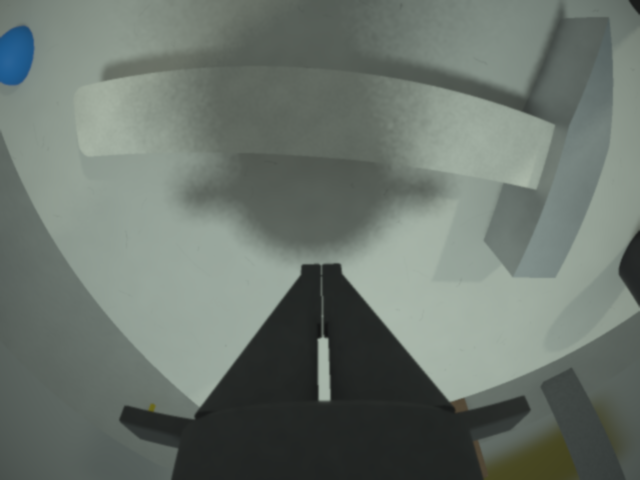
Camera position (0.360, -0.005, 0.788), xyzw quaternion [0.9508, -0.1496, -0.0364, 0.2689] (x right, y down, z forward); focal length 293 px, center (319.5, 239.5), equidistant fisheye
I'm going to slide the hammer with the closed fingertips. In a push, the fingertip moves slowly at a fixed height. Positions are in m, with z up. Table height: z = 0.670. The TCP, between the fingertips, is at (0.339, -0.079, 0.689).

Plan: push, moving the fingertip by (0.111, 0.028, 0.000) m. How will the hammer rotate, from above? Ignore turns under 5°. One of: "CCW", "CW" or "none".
CW

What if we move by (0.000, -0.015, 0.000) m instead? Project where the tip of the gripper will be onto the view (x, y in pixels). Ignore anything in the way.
(332, 296)

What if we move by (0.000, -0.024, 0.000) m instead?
(336, 308)
